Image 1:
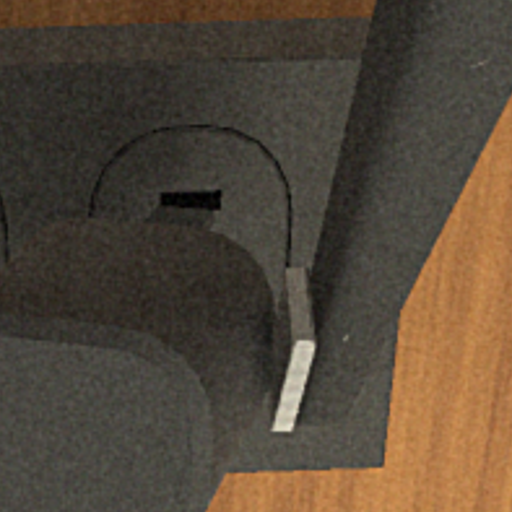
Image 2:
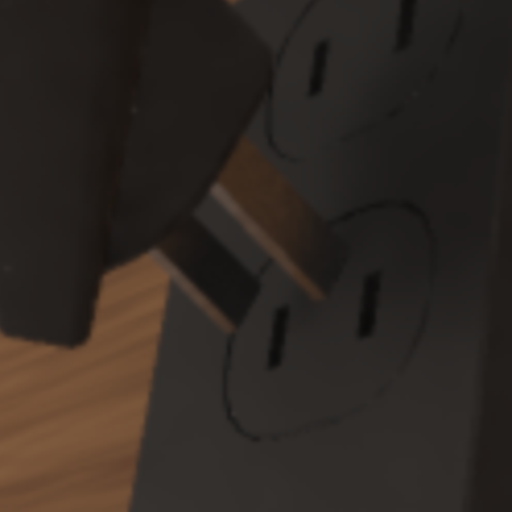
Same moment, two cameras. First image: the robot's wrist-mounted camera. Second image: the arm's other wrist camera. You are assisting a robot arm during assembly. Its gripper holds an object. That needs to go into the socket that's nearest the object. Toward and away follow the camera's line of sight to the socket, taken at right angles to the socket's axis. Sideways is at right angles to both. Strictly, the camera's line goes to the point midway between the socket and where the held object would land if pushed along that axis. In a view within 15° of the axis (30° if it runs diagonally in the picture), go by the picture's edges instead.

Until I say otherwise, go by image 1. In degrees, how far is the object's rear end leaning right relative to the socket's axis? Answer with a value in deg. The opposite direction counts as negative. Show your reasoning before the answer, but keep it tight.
Leading end at (185, 270)
30 mm back along its center line: (107, 375)
If it were straight, that would be at (211, 376)
The difference has a component of 100.6 px left
At about 10.43 px/mm, that's 100.6 / 10.43 = 9.6 mm
Its rear end leans asin(9.6 / 30) = 19° that way, so its leading end points right
Answer: -19
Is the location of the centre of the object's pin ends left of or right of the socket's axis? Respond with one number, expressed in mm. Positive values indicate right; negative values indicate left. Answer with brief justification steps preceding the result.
Leading end at (185, 270), socket at (189, 257)
Gap along the axis ≈ 4.6 mm
Pushed straight in, it lands at (181, 257)
Its miss has a component of 7.5 px left
Scale that way ≈ 8.77 px/mm
Offset = 7.5 / 8.77 = 0.9 mm
Answer: -0.9
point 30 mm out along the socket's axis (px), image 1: (215, 358)
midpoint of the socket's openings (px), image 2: (322, 321)
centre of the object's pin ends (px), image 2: (289, 295)
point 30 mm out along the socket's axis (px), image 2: (81, 191)
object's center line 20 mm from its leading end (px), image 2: (150, 151)
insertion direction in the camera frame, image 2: [0.80, 0.33, 0.50]
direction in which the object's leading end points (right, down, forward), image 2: [0.70, 0.62, 0.36]
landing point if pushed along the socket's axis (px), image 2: (323, 313)
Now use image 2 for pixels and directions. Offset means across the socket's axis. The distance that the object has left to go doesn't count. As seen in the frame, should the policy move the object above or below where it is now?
Below
